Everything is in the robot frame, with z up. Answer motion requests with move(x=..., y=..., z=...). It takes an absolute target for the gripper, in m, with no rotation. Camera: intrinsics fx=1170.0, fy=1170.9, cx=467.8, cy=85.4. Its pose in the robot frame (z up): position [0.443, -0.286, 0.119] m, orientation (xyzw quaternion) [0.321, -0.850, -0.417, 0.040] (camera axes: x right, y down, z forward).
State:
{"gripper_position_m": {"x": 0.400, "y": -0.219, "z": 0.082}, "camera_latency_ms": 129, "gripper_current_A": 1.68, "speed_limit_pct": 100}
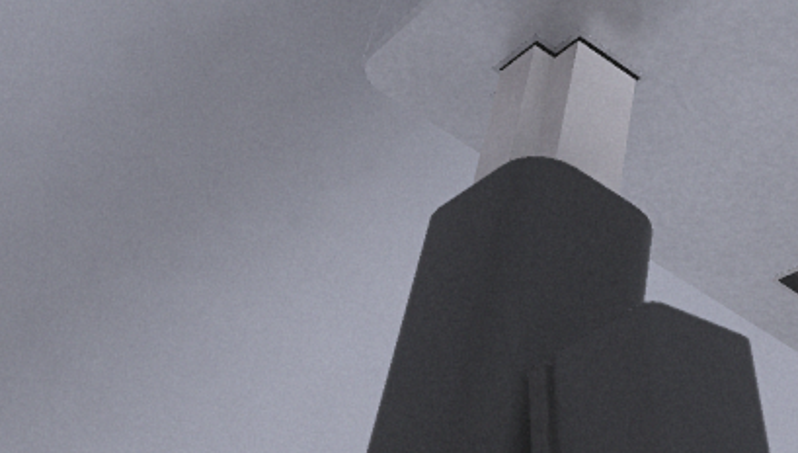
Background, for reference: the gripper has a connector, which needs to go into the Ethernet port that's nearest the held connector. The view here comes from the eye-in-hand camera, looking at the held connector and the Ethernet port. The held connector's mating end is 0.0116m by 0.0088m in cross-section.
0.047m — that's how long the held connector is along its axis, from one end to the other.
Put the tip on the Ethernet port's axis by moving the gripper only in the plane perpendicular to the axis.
move(x=0.400, y=-0.219, z=0.082)
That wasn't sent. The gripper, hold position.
move(x=0.400, y=-0.219, z=0.082)
